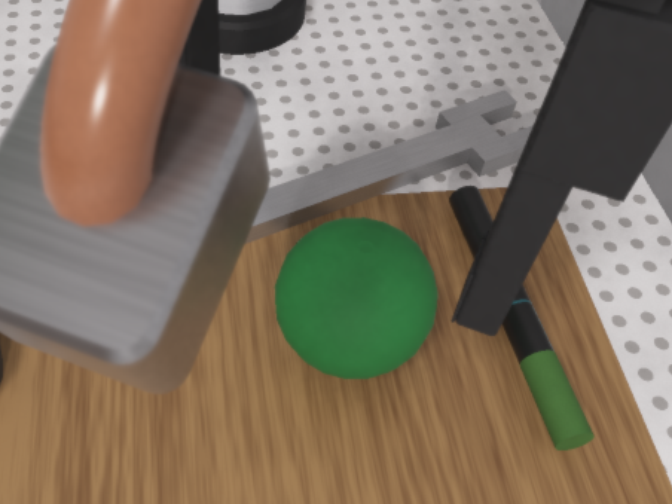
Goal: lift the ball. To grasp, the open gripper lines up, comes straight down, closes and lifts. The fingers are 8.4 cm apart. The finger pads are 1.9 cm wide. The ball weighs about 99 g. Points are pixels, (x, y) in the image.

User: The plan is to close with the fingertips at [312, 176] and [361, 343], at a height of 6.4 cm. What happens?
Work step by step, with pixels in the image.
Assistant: Way in: clear.
The fingers overlap it by 0.4 cm from their tips.
They meet a corner or a slope.
That's too steep for friction to hold.
Answer: It slips out of the fingers as they lift.
